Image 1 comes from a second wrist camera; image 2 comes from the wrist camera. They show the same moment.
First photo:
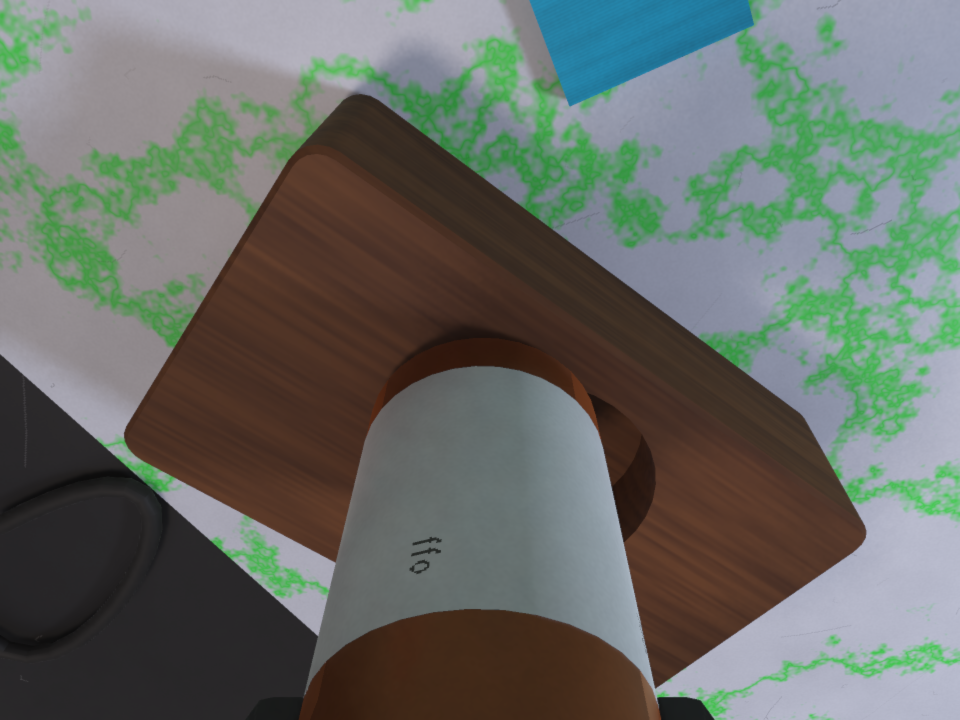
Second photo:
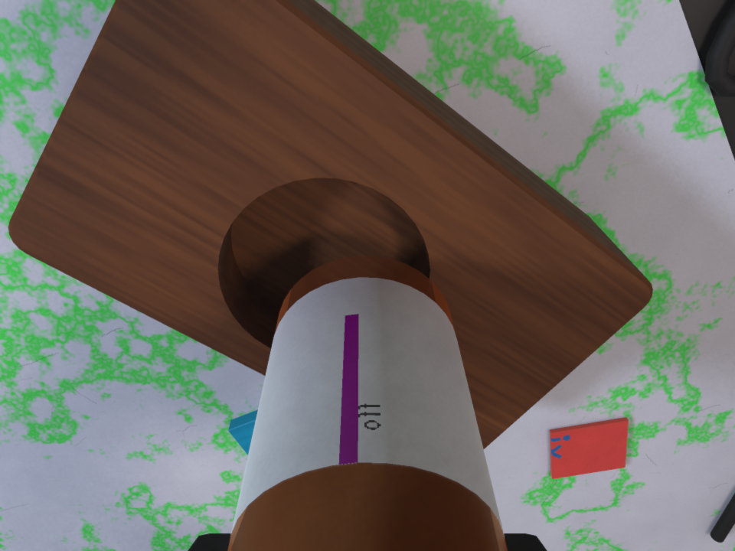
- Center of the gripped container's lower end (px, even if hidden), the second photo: (364, 327)
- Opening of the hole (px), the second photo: (325, 278)
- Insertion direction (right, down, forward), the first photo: [0.04, -0.52, 0.86]
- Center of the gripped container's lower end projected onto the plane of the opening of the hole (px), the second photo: (364, 325)
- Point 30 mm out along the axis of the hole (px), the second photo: (322, 347)
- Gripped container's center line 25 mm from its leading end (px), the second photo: (365, 389)
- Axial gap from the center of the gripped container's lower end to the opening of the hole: 1 mm
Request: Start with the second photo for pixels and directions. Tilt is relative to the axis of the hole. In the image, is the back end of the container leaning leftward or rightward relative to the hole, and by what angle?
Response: Leftward, 2°
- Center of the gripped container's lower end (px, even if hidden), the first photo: (483, 431)
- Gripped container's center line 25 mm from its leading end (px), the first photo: (482, 512)
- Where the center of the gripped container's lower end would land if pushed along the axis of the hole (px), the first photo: (483, 428)
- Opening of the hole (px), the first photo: (529, 486)
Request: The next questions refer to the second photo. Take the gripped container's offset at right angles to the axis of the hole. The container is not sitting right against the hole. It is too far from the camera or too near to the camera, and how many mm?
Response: Too far from the camera, by 16 mm.
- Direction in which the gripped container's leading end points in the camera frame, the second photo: [-0.01, -0.51, 0.86]
